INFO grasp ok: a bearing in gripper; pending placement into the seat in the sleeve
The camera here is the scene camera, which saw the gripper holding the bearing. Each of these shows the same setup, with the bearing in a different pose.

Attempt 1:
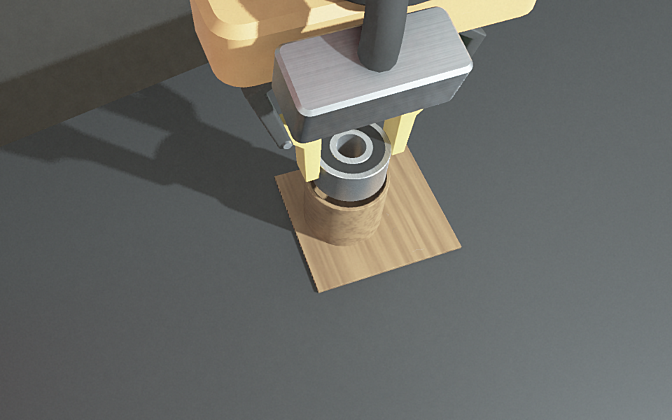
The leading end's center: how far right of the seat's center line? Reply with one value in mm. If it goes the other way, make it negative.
0.0
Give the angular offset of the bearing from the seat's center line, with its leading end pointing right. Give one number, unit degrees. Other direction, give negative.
0
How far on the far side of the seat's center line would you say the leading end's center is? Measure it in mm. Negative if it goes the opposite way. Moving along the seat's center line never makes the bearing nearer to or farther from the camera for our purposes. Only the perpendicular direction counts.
0.0
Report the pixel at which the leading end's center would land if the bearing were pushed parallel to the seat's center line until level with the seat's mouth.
[347, 174]

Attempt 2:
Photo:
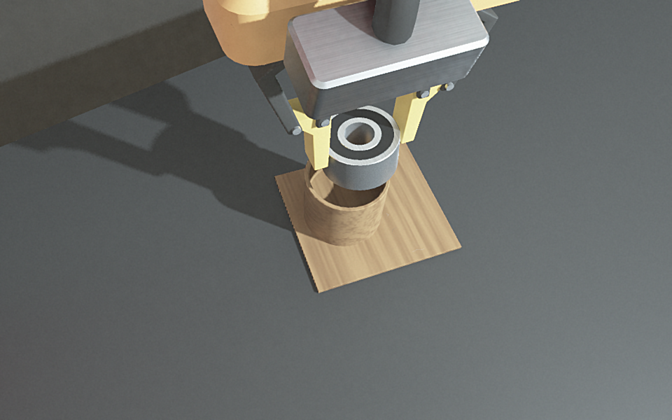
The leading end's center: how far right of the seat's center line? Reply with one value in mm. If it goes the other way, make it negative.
5.7
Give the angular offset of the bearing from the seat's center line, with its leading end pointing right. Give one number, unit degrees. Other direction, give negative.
5
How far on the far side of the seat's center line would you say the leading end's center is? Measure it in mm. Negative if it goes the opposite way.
3.1
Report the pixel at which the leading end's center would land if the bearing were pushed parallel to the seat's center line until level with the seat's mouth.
[357, 171]

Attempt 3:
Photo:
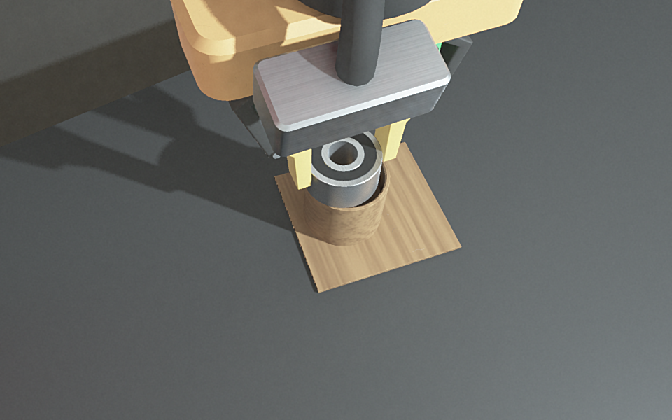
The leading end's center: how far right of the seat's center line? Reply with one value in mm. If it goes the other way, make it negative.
-3.8
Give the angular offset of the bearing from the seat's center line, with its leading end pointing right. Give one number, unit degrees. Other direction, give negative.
1
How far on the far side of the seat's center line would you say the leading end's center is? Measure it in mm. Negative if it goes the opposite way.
-2.3
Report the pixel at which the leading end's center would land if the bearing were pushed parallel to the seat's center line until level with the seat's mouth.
[340, 176]

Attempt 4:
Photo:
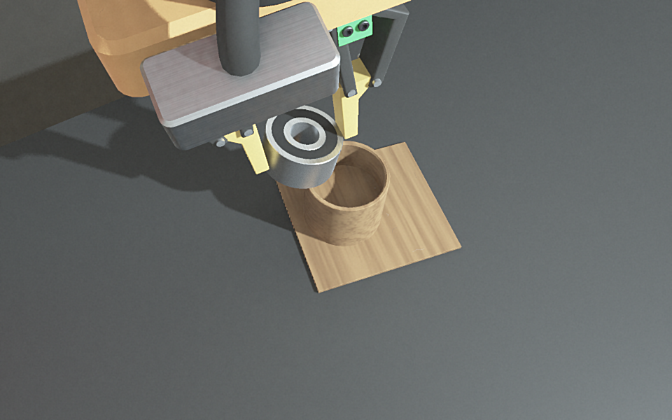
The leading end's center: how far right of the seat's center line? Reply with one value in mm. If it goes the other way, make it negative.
-31.1
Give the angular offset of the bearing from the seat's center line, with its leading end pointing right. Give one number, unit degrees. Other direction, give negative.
-10
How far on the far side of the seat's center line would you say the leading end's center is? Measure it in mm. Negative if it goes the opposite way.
5.7
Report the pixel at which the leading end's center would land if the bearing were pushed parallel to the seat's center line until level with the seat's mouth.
[297, 162]

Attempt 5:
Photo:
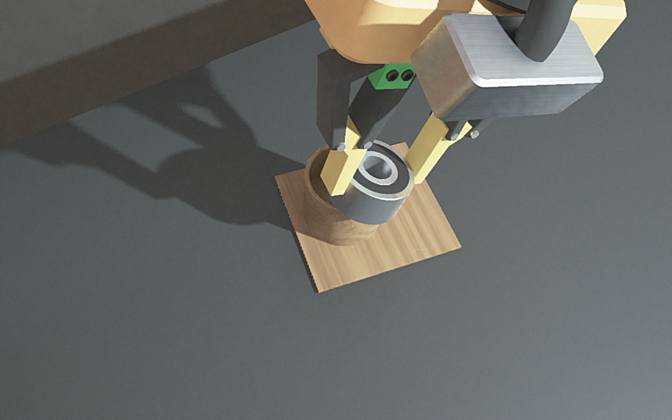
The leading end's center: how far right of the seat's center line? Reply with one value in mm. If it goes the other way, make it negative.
10.6
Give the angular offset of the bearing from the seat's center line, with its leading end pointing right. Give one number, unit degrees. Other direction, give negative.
-15
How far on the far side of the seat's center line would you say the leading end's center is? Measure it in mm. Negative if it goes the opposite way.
-17.5
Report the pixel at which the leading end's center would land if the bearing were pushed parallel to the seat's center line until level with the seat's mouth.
[361, 200]

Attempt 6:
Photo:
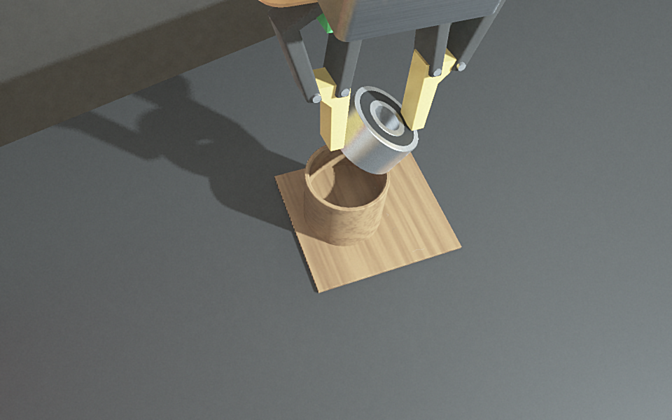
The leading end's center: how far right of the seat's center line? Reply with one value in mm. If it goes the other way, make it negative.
6.3
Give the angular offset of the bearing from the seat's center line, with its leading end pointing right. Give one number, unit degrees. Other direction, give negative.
-31
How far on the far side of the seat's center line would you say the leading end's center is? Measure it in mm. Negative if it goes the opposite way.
8.8
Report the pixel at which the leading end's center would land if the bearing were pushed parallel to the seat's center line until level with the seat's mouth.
[359, 164]

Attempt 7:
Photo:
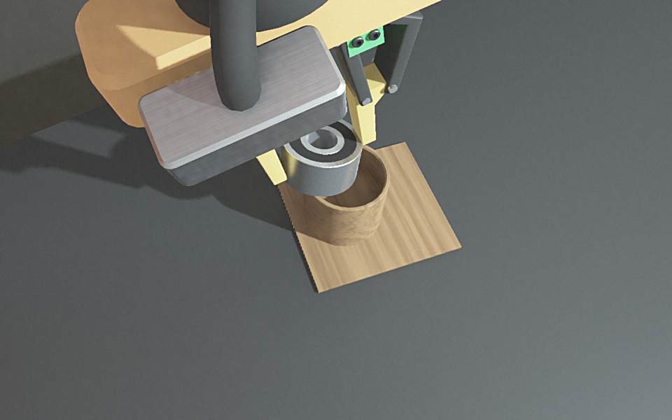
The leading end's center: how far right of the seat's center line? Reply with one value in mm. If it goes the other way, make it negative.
-18.0
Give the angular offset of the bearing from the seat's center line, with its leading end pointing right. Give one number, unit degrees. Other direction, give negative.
-3
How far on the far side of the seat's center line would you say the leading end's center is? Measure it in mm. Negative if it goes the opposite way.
-5.8
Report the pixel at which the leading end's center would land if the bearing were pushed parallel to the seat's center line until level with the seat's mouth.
[317, 179]
